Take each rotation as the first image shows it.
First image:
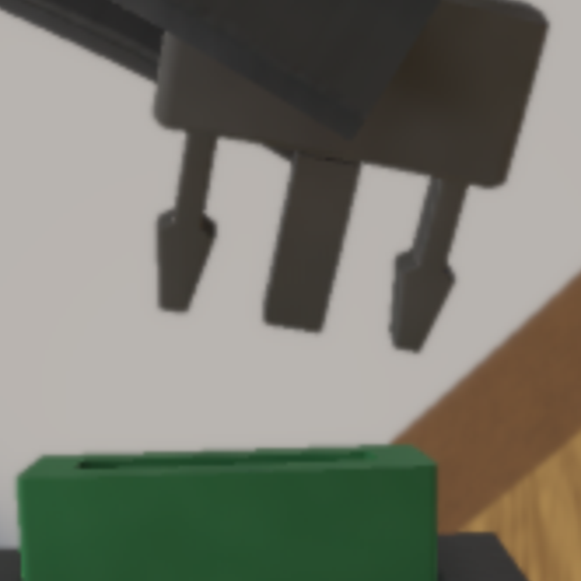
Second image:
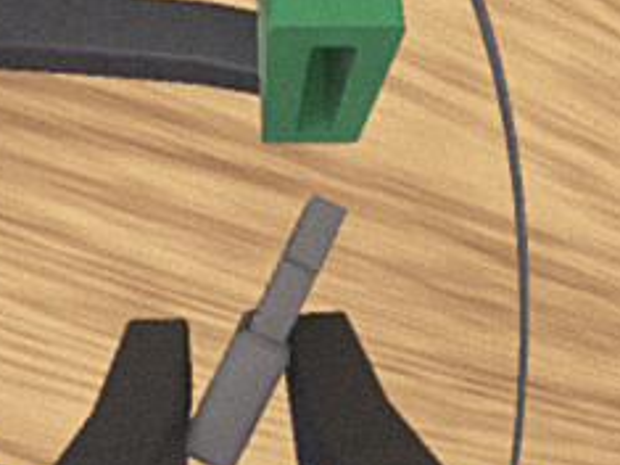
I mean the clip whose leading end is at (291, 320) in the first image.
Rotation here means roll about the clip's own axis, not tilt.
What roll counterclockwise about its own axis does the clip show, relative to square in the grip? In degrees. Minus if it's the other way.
3

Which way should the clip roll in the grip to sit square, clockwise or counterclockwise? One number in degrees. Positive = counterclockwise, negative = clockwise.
-3
